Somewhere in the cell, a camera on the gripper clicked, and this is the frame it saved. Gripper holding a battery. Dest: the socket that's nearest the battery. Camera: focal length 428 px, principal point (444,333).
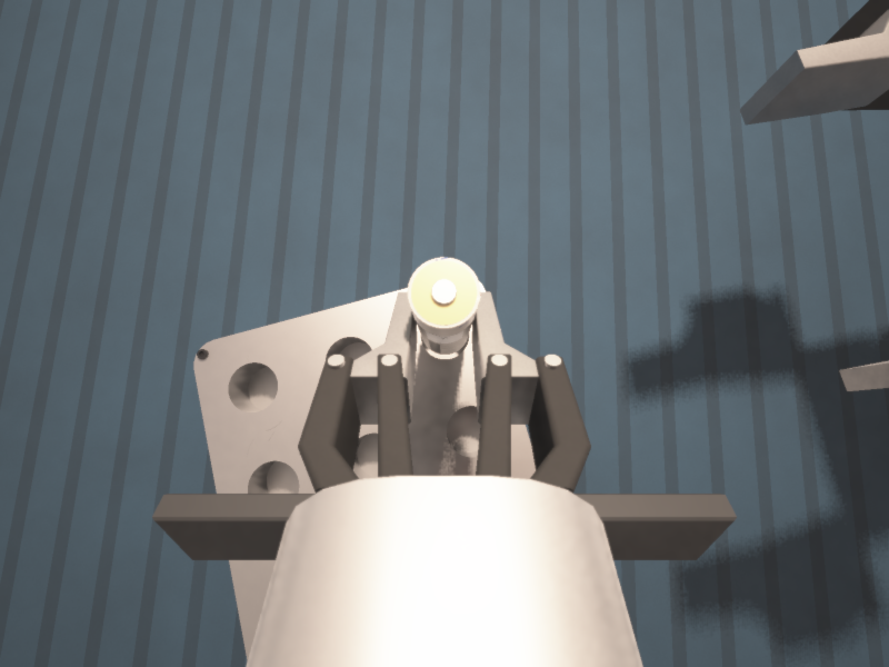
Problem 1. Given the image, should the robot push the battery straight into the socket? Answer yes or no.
Yes. It's lined up and straight, so push it straight in.
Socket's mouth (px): (445,335)
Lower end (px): (444,331)
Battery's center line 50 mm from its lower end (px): (444,307)
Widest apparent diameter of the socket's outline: 49 px
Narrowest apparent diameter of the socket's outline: 48 px
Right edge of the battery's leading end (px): (468,331)
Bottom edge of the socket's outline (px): (445,359)
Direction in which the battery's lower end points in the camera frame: [0.00, 0.16, 0.99]
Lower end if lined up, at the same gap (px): (445,331)
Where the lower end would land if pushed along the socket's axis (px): (444,335)
